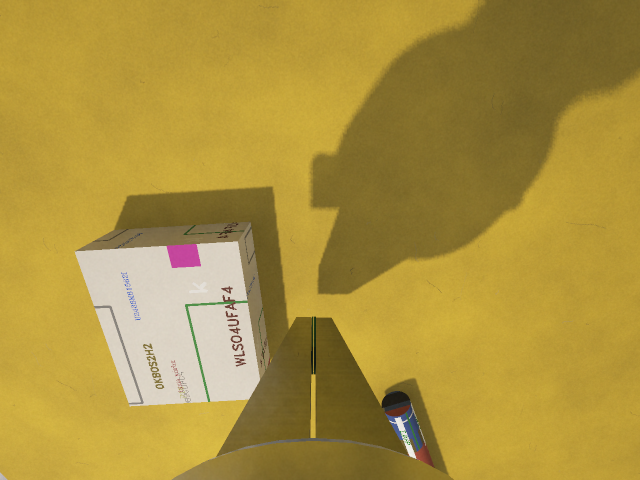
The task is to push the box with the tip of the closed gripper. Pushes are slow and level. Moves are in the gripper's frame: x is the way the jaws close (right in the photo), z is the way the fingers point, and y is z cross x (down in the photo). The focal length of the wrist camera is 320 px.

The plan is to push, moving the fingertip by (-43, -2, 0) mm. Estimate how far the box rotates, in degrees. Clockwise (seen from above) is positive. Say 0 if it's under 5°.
0
